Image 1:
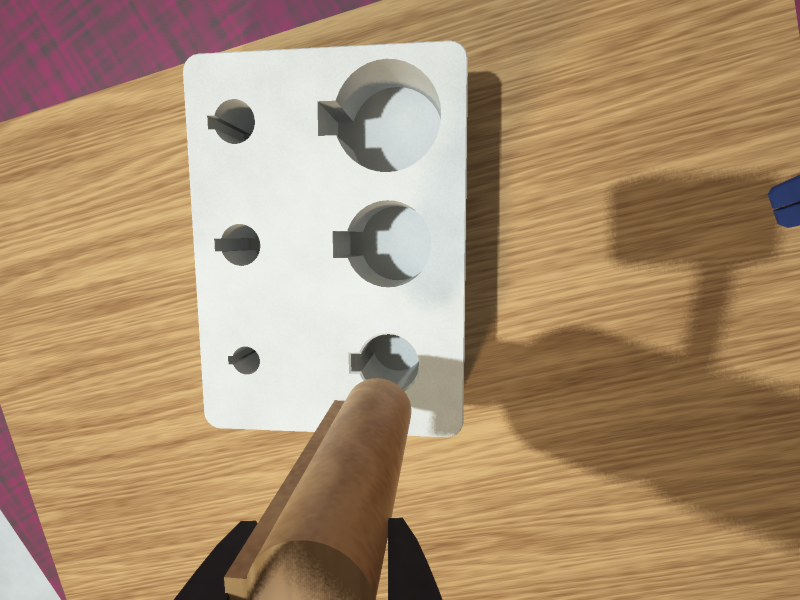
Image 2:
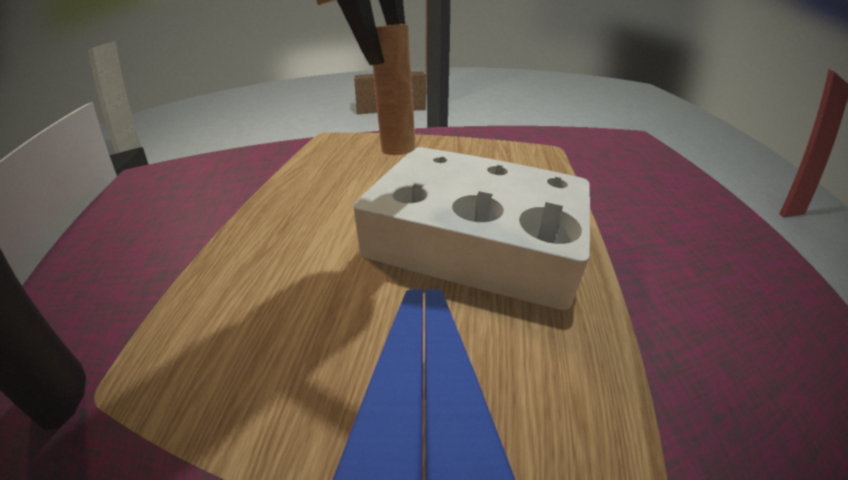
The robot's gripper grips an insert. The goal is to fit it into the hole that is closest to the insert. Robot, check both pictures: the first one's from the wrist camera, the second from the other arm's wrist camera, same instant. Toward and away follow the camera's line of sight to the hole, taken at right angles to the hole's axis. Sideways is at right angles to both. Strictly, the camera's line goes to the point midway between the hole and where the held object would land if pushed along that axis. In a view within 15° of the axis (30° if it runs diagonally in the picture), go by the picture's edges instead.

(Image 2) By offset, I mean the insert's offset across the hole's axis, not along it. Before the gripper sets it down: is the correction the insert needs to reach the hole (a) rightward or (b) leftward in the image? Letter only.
a
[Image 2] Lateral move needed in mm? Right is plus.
7.4 mm
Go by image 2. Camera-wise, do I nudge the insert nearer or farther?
nearer
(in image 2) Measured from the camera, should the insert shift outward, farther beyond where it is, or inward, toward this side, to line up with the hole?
Inward
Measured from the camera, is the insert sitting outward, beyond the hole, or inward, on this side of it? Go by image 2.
Outward
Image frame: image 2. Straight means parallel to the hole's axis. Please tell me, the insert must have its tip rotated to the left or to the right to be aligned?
To the left.
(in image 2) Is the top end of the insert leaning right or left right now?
Left
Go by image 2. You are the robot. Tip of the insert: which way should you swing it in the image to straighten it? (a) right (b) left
b
